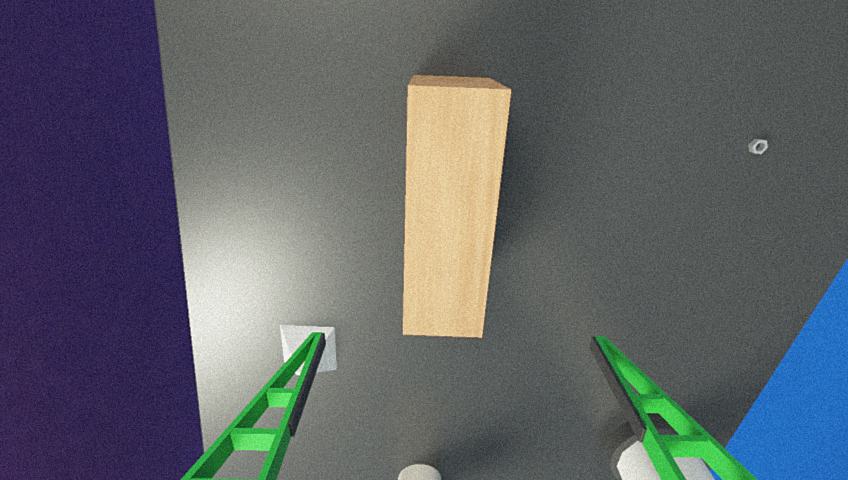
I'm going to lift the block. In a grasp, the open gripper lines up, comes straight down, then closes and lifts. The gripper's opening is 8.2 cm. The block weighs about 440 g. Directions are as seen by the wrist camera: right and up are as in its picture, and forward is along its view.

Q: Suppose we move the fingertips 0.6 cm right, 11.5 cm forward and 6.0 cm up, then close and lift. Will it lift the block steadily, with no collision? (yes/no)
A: yes
